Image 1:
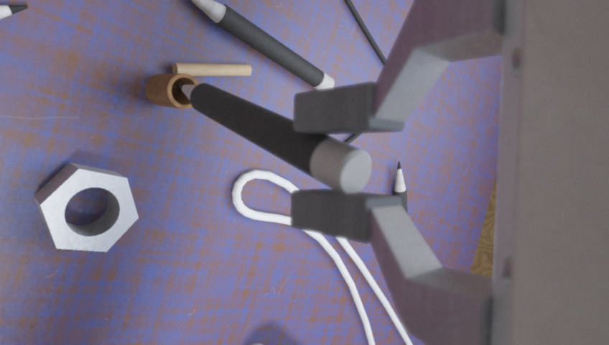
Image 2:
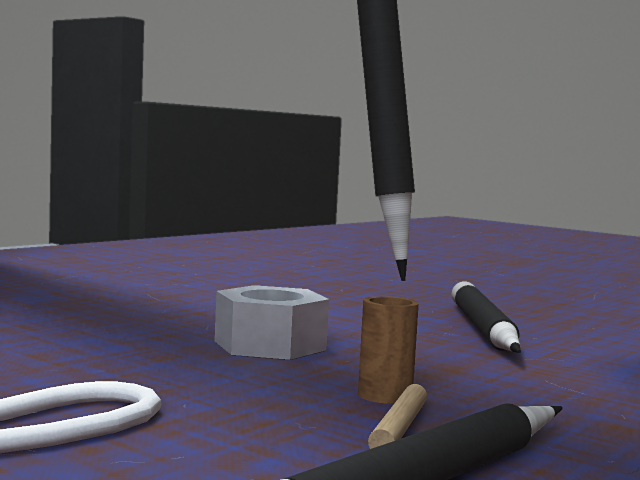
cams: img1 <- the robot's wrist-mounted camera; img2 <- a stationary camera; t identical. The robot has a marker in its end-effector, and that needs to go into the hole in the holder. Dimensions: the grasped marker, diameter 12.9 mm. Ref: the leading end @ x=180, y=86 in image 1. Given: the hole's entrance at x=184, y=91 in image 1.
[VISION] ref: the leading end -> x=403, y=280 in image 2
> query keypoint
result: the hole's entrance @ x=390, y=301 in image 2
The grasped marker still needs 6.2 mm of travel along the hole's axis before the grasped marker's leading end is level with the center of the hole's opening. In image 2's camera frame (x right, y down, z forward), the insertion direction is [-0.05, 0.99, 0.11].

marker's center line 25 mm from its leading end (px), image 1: x=201, y=96
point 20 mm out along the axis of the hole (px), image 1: x=202, y=92
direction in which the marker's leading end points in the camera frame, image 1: [-0.59, -0.34, 0.73]
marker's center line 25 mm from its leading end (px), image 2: x=396, y=204
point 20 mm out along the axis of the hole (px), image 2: x=394, y=239
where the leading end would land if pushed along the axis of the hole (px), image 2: x=402, y=299
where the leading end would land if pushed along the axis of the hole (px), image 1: x=175, y=86
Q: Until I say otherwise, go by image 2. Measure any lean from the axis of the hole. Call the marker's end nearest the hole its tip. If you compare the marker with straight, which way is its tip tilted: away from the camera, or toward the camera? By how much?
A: Toward the camera, 5 degrees
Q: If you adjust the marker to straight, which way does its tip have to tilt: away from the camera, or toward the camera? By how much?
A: Away from the camera, 5 degrees
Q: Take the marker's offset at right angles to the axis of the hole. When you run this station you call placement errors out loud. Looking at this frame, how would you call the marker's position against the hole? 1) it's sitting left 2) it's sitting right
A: 2
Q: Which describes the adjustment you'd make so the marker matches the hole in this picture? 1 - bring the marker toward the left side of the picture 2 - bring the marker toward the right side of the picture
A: 1
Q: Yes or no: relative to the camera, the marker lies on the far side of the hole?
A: Yes
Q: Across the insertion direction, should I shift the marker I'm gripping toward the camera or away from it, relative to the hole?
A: I should shift it toward the camera.
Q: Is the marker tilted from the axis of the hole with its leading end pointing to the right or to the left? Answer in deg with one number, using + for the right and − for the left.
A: 9
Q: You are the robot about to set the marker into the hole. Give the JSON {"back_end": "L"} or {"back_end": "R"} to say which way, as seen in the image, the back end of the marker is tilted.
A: {"back_end": "L"}
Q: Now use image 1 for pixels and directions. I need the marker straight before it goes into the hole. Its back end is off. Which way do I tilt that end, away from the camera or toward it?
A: Away from the camera.
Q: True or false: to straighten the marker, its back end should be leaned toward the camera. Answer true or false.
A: false
